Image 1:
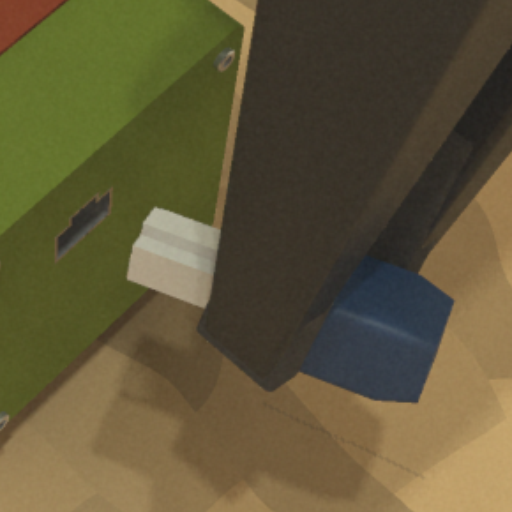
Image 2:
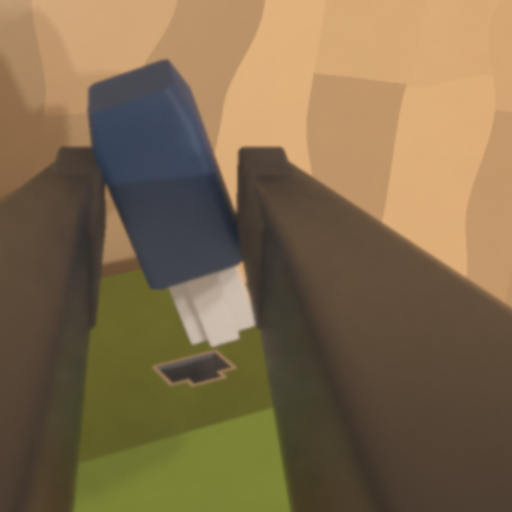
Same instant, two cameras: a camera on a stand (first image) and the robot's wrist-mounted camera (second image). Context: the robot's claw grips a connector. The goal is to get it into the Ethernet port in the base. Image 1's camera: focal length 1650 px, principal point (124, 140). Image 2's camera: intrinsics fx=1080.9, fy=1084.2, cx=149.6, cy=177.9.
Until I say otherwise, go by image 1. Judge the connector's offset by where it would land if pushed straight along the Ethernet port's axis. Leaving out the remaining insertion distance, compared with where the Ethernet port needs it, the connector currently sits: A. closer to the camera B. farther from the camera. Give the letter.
A
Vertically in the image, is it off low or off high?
High
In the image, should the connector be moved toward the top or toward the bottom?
Bottom
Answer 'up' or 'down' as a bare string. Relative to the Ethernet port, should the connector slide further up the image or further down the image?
down
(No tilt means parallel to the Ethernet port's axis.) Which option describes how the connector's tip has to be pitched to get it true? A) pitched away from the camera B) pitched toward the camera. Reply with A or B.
A
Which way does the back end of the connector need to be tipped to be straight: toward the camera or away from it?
The back end needs to be tipped toward the camera.
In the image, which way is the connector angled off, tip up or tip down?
Tip down
